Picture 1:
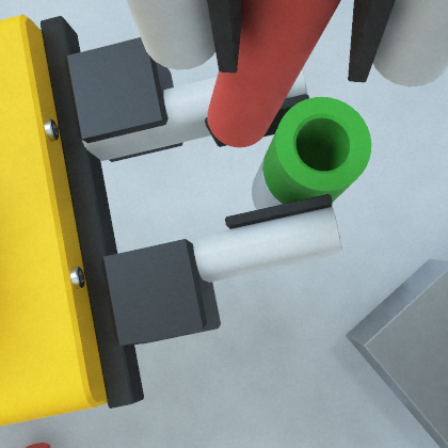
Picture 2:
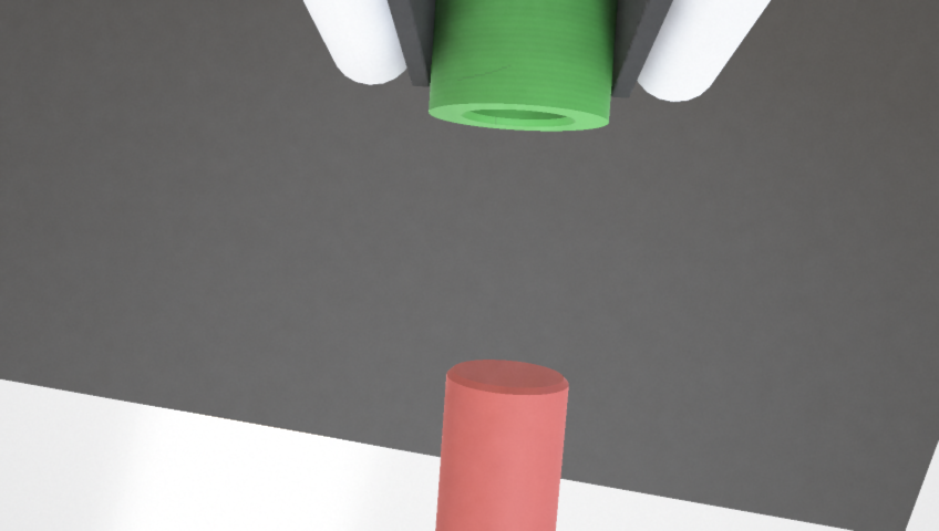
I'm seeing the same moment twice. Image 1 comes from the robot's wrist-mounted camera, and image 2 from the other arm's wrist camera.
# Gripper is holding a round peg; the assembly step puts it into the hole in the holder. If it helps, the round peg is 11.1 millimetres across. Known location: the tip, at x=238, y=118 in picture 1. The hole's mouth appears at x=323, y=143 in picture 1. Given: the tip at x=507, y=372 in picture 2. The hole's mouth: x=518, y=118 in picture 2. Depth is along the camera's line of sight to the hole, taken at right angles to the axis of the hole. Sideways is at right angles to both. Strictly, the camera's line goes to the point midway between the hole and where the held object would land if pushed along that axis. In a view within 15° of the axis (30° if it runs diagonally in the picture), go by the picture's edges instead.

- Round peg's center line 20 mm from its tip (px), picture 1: x=256, y=75
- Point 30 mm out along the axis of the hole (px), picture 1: x=359, y=93
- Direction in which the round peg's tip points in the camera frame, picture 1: [-0.12, 0.13, 0.98]
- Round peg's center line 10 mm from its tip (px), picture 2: x=499, y=479
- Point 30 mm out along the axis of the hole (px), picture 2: x=500, y=373
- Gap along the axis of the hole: 26 mm
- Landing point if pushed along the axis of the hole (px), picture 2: x=527, y=85
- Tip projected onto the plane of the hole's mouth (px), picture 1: x=227, y=157
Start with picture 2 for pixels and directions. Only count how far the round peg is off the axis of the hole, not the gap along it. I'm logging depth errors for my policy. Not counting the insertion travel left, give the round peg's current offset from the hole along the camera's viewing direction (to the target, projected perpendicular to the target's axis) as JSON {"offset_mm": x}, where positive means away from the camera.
{"offset_mm": -21}
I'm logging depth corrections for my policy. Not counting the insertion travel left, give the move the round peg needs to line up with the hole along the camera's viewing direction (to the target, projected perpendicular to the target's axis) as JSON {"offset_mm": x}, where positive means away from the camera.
{"offset_mm": 21}
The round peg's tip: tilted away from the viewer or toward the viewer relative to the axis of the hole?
Toward
